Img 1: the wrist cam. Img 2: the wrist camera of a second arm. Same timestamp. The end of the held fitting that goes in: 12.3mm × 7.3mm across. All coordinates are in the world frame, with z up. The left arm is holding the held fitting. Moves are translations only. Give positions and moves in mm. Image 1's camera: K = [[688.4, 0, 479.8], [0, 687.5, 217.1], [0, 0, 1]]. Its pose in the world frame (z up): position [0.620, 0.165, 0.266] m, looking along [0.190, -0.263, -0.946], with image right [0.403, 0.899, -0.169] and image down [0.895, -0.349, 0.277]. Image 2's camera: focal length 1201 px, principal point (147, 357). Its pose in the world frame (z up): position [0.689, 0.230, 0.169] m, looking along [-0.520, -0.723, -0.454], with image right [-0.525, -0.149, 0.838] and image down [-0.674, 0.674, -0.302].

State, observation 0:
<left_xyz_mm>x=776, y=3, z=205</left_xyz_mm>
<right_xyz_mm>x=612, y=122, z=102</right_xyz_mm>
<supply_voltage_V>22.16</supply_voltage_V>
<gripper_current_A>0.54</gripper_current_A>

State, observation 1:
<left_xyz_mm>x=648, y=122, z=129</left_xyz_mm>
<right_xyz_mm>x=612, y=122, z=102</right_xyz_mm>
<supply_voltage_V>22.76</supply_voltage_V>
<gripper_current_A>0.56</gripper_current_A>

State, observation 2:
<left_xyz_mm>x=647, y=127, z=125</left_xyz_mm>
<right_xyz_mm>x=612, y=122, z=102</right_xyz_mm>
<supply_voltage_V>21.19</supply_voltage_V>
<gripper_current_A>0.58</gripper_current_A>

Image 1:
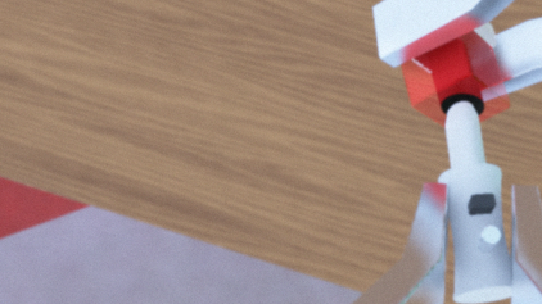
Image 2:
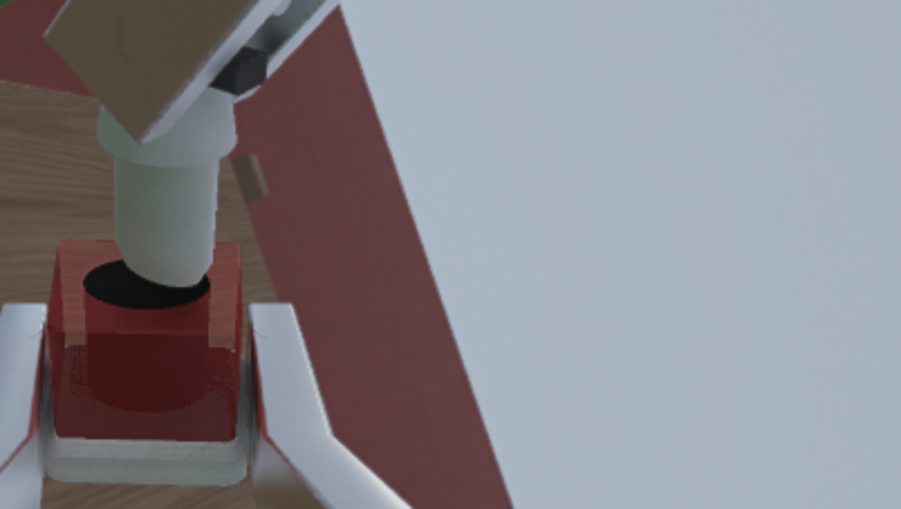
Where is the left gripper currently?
x=647, y=127, z=125
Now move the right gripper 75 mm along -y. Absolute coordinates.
x=612, y=47, z=102
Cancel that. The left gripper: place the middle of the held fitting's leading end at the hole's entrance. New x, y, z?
x=646, y=128, z=123
